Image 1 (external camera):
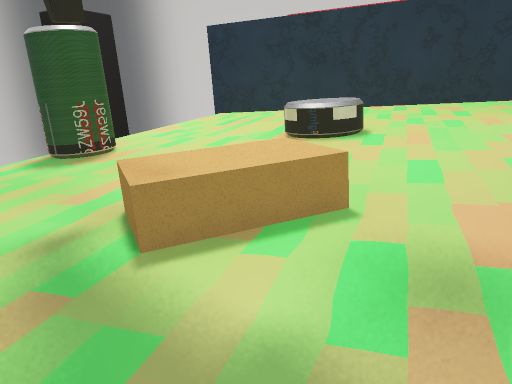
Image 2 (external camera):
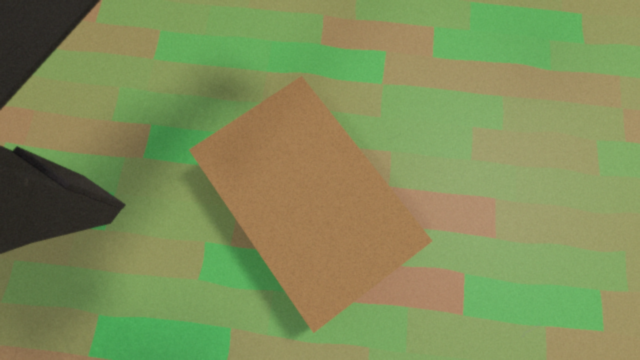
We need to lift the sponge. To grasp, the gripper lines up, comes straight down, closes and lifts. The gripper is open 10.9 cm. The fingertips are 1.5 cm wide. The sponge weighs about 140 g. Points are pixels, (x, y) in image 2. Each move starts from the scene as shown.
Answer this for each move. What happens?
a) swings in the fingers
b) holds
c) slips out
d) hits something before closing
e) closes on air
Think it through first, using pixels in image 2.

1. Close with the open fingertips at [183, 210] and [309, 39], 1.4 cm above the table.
Way in: clear.
The fingers overlap it by 1.3 cm from their tips.
They meet a corner or a slope.
That's too steep for friction to hold.
Answer: c

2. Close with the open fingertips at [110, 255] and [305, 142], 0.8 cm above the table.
Way in: a finger hits the sponge at [314, 139].
Answer: d

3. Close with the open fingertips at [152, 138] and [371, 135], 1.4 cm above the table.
Way in: clear.
The fingers overlap it by 1.3 cm from their tips.
They meet a corner or a slope.
That's too steep for friction to hold.
Answer: c
